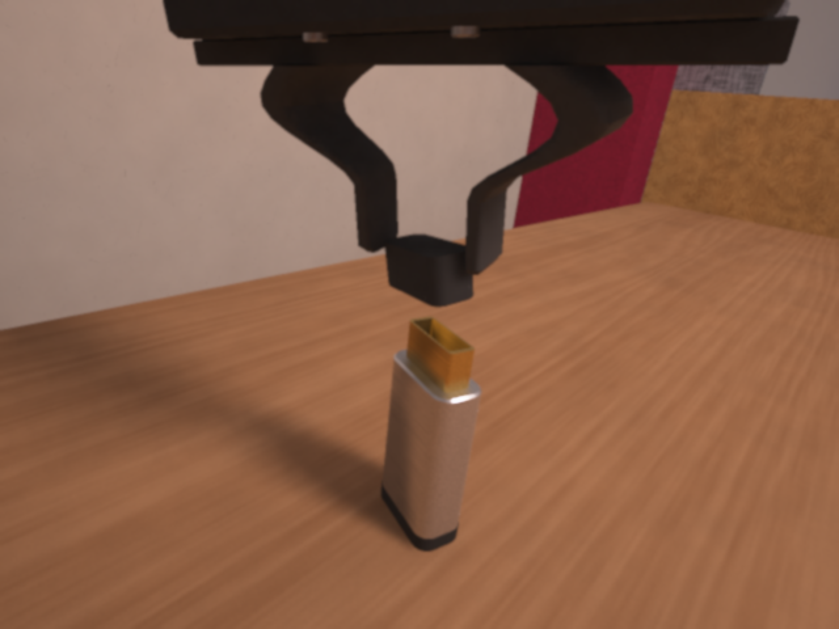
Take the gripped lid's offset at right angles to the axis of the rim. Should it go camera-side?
No.
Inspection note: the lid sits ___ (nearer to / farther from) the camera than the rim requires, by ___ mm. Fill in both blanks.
Nearer to, 1.6 mm
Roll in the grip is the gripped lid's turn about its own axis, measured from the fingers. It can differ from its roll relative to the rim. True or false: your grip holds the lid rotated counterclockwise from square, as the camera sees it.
False
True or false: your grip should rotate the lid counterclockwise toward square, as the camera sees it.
True
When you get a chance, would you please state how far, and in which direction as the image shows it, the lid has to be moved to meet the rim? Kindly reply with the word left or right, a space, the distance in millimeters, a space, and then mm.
right 4.7 mm
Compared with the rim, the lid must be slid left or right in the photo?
Right
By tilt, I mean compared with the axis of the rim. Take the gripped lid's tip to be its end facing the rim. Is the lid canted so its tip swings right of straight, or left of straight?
Right
